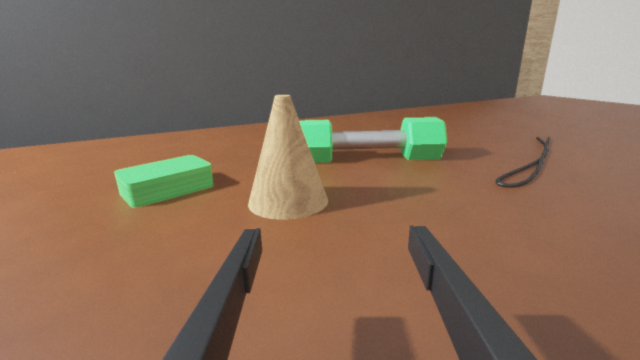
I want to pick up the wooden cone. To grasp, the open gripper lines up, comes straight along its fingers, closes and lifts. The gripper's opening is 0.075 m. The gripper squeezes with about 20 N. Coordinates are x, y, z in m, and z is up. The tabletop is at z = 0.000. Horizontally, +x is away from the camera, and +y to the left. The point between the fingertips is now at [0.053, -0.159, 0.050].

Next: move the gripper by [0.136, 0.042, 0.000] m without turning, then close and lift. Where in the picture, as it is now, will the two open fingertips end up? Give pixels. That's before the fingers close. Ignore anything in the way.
[239, 161] and [323, 159]

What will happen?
A finger catches its edge, and pushes it aside.

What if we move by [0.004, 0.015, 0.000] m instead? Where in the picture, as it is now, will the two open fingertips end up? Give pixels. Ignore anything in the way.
[233, 236] and [377, 234]

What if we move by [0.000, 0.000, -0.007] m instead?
[262, 251] and [407, 249]
